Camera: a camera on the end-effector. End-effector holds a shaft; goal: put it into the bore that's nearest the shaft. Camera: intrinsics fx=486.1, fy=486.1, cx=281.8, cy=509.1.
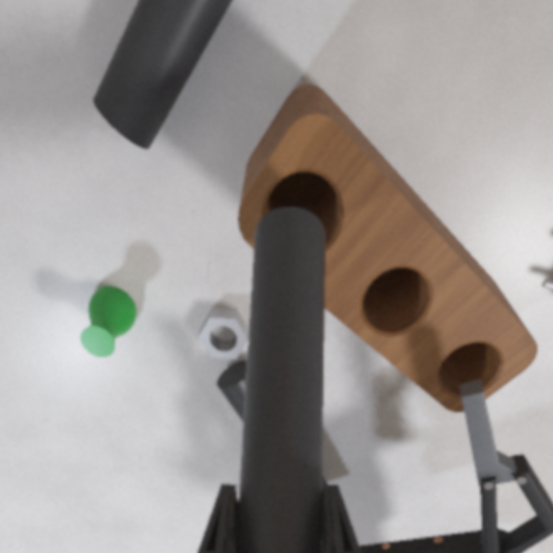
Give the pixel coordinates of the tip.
(290, 237)
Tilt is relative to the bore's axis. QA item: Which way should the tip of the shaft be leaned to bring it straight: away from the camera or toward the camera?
The tip should be leaned 26.3° away from the camera.
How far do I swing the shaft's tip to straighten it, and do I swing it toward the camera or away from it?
26.3°, away from the camera
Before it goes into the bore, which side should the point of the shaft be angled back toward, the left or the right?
It should be angled back toward the left.
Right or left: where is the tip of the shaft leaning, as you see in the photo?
right
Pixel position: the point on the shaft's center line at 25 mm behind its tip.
(288, 293)
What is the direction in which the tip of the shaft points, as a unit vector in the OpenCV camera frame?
[0.03, -0.96, 0.26]
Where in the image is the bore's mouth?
(302, 216)
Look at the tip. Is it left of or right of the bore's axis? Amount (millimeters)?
5.4 mm left
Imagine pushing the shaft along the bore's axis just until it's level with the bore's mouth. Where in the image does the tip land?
(289, 221)
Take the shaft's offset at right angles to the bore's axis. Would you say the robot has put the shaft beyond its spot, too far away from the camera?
Yes
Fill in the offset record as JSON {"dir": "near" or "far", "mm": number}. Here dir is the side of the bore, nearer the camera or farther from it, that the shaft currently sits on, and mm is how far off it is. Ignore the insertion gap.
{"dir": "far", "mm": 1.3}
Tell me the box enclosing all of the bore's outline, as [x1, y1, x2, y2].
[265, 172, 340, 256]
